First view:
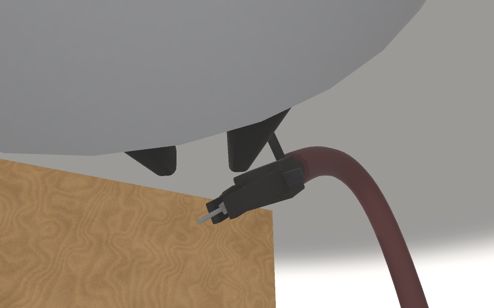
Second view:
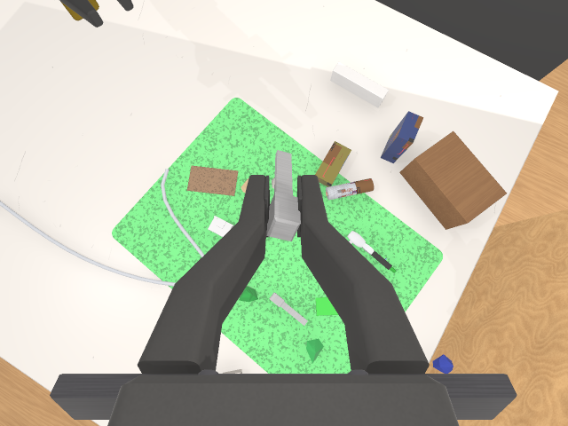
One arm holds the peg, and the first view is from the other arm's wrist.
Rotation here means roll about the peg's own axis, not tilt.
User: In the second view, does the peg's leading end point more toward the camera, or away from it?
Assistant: away
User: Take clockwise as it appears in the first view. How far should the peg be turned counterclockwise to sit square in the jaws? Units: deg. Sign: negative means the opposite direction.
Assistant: -18
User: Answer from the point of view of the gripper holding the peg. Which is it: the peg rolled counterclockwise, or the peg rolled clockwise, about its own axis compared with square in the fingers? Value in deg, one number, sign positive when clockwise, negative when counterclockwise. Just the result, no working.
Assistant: 18
